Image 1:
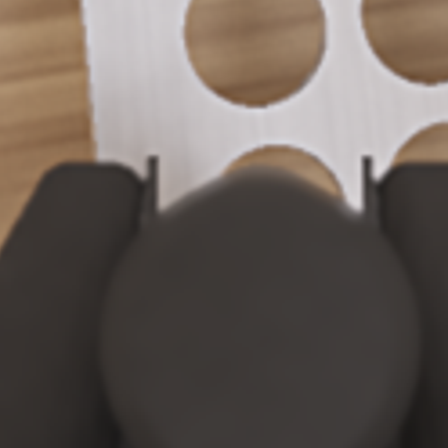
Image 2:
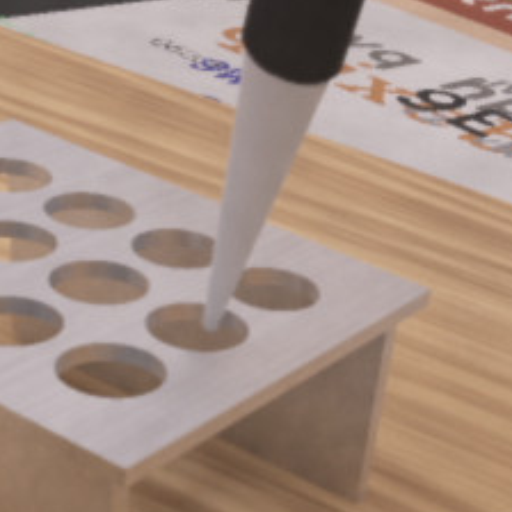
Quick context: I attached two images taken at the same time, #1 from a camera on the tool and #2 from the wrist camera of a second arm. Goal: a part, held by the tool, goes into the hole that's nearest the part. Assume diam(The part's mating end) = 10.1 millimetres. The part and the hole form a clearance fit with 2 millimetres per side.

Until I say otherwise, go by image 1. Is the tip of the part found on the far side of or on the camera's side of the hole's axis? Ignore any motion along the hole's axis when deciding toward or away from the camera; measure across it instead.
Camera's side
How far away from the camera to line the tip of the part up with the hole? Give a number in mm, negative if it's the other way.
2
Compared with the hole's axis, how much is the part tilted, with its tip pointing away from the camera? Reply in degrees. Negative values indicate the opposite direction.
15
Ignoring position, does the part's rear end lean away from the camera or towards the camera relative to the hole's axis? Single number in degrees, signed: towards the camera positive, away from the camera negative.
15
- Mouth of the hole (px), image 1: (277, 222)
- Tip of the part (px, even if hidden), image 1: (260, 228)
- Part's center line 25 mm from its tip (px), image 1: (260, 241)
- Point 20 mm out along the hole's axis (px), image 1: (343, 239)
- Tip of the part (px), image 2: (209, 326)
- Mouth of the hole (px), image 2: (197, 326)
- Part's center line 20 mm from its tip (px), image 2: (247, 199)
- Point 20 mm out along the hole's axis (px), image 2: (207, 179)
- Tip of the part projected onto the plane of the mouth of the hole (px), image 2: (209, 330)
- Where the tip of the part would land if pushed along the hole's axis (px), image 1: (258, 227)
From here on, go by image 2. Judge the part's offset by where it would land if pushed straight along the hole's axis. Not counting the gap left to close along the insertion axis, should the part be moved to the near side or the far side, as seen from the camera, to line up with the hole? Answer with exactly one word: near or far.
far
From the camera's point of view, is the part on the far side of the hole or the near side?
The near side
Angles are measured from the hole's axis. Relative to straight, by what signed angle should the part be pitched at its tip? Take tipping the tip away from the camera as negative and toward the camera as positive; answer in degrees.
+12°
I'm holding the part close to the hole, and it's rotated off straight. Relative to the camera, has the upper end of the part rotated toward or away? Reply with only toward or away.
toward
